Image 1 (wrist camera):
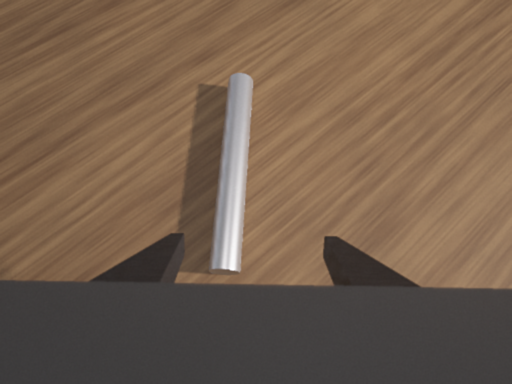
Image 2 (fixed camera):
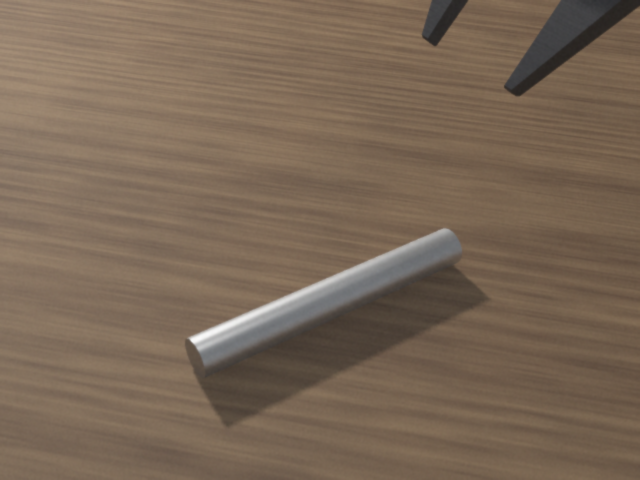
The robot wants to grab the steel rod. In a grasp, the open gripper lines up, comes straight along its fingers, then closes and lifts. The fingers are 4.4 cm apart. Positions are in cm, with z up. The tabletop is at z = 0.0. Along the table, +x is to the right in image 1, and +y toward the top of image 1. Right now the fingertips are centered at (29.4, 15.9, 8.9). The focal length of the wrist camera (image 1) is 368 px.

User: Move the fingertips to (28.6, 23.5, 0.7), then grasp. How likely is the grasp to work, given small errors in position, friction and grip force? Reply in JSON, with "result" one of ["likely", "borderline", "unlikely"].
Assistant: {"result": "likely"}

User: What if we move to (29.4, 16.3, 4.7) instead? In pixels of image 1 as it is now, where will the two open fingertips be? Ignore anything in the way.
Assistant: (199, 262) and (303, 264)

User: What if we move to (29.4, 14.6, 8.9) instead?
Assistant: (181, 286) and (326, 288)

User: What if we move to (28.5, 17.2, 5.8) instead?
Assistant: (174, 233) and (282, 235)

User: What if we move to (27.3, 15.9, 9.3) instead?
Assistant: (111, 239) and (255, 241)

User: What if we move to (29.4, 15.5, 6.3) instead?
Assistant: (192, 272) and (308, 274)

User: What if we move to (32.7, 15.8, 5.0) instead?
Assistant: (276, 273) and (382, 275)

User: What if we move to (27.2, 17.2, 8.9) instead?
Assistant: (118, 204) and (252, 207)
